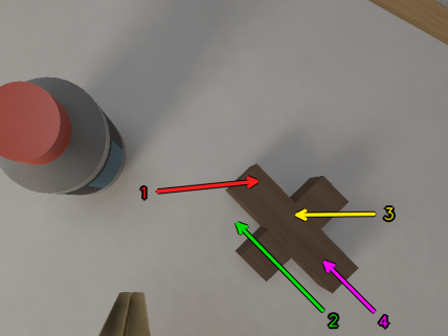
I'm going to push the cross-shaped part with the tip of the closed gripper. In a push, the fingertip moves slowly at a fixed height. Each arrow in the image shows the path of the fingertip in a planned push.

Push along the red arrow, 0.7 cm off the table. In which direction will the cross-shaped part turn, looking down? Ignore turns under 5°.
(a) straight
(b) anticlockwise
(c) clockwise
c

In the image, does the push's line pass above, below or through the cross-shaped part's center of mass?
Above it

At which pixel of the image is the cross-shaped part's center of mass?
[289, 227]

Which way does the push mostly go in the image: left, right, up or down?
right

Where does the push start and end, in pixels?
From [158, 191] to [256, 181]
